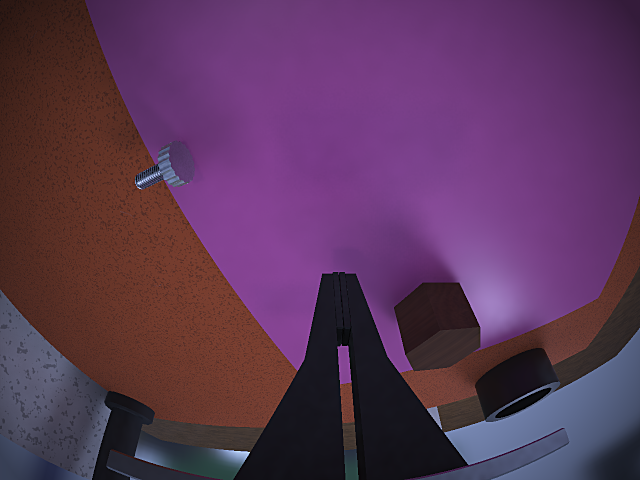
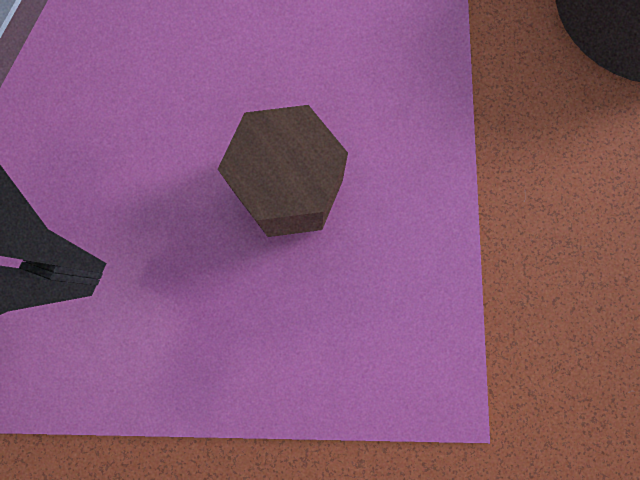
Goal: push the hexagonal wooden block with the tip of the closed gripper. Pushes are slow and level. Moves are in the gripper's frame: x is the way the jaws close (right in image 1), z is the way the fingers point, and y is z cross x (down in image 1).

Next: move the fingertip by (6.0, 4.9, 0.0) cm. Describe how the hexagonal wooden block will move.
It slides along with almost no turn.

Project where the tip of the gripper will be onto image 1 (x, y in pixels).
(434, 339)

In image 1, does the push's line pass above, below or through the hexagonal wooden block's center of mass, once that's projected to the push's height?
Through it
